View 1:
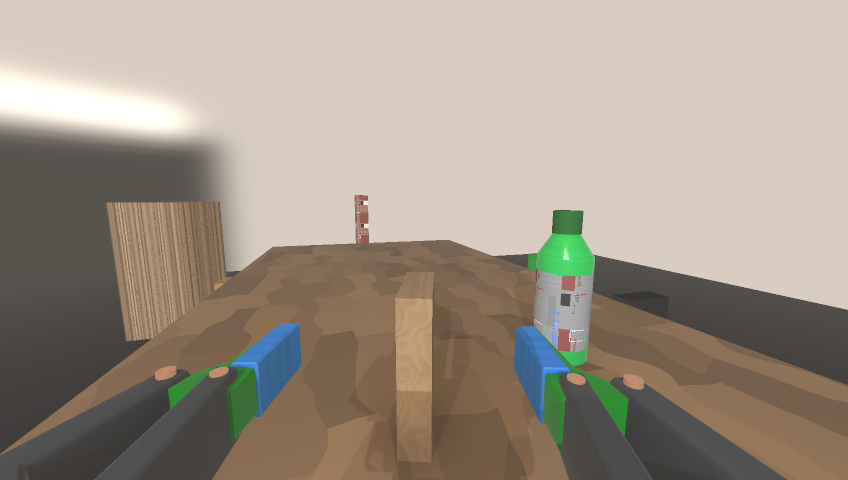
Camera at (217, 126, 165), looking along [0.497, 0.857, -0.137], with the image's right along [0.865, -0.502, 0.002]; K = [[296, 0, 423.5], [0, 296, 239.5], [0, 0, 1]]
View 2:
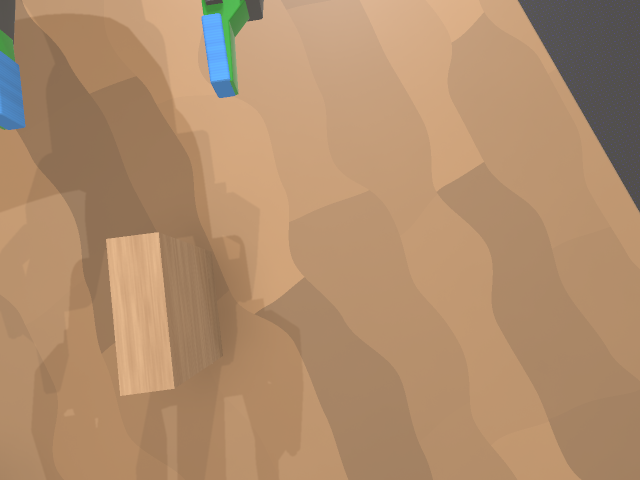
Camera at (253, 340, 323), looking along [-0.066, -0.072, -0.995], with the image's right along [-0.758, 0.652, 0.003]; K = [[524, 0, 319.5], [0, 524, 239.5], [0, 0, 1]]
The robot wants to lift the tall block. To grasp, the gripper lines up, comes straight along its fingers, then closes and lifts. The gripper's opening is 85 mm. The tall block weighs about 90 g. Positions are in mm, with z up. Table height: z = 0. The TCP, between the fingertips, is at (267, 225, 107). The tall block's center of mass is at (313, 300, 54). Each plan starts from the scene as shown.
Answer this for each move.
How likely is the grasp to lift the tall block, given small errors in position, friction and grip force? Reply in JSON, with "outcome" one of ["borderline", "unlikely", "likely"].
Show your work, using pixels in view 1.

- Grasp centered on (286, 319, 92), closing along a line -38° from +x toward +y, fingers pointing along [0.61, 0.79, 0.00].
Open fingertips: (313, 300) and (430, 306)
Their height above the table: 92 mm
Way in: a finger hits the tall block at (425, 336).
Answer: {"outcome": "unlikely"}

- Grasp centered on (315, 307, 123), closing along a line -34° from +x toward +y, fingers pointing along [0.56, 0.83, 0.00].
Open fingertips: (355, 258) and (475, 260)
Their height above the table: 123 mm
Way in: clear.
Between the pads: nothing. They close 8 mm to the side of it.
Answer: {"outcome": "unlikely"}

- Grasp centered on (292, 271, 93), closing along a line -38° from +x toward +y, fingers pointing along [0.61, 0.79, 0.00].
Open fingertips: (339, 320) and (484, 329)
Their height above the table: 93 mm
Way in: clear.
Between the pads: nothing. They close 3 mm short of it.
Answer: {"outcome": "unlikely"}
